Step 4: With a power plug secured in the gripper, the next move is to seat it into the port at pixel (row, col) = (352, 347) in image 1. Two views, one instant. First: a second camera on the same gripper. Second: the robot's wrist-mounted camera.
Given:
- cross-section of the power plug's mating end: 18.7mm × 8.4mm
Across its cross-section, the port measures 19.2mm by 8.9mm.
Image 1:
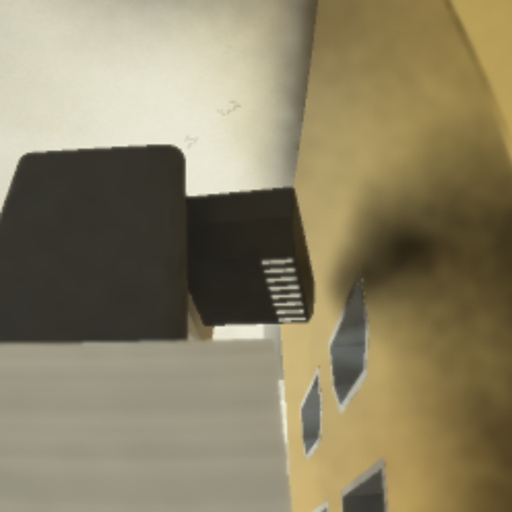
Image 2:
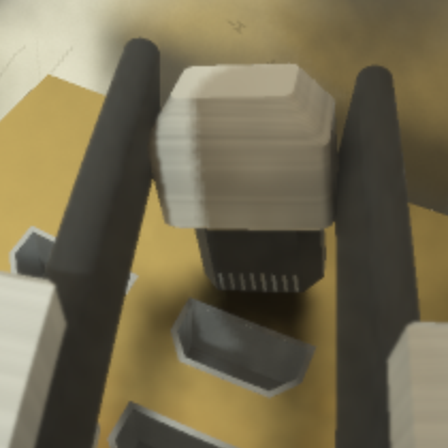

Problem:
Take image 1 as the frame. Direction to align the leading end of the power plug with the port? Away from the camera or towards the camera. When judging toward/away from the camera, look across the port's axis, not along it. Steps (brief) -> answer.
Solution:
Image 1: tip at (304, 264), port at (347, 352)
Image 2: tip at (264, 273), port at (238, 350)
Let g be the gap along the axis, d the offset away from image 1's camera, and s the offset downward in image 1
s ≈ -10.8 mm
In image 1 it looks 4.8 mm out along the axis: 0.98 g + 0.22 d + 0.02 s = 4.8
In image 2 it looks 2.2 mm across the axis (right is positive): -0.77 d - 0.64 s = 2.2
Solving: g = 3.7 mm, d = 6.1 mm
Answer: Towards
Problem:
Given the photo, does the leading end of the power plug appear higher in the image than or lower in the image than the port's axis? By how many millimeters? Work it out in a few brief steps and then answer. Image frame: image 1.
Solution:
Tip at (304, 264), port at (347, 352)
Gap along the axis ≈ 3.8 mm
Pushed straight in, it lands at (334, 263)
Its miss has a component of 90.1 px up in the image
Scale that way ≈ 8.35 px/mm
Offset = 90.1 / 8.35 = 10.8 mm
Answer: 10.8 mm higher
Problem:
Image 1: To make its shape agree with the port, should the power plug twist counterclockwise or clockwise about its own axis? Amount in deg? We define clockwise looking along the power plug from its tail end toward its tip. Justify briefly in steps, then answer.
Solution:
Across its tip, its midline runs from (303, 290) to (306, 239)
Matched to the port, that would run from (304, 294) to (305, 235)
So it's rolled about 13° counterclockwise
Answer: 13 degrees clockwise
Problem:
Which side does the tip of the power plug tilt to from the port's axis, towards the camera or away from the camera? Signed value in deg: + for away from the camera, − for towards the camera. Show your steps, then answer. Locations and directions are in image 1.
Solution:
If it were straight, the power plug would be seen about 81° from end-on
It's seen about 98° from end-on
Its tail end leans 98 - 81 = 17° away from the camera, so its tip points towards the camera
Answer: -17
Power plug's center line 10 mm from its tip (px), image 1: (228, 269)
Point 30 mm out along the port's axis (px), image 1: (88, 360)
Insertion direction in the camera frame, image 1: [0.99, -0.04, -0.12]
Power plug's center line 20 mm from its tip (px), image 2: (248, 169)
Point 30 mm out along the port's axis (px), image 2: (256, 230)
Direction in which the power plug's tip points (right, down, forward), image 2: [0.10, 0.88, 0.46]
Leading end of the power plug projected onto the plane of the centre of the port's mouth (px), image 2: (261, 286)
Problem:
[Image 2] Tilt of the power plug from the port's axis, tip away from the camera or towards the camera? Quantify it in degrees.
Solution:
11 degrees towards
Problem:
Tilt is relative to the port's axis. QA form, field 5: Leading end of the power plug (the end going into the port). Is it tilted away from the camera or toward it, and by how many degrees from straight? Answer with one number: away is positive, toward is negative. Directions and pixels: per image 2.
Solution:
-11°
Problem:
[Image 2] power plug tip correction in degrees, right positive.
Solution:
-13
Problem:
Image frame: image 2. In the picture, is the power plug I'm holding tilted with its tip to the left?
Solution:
No
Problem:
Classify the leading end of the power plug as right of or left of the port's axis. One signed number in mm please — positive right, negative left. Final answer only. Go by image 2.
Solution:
1.9
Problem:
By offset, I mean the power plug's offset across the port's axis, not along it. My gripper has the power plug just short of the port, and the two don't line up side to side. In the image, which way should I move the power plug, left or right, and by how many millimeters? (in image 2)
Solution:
Left, 1.9 mm
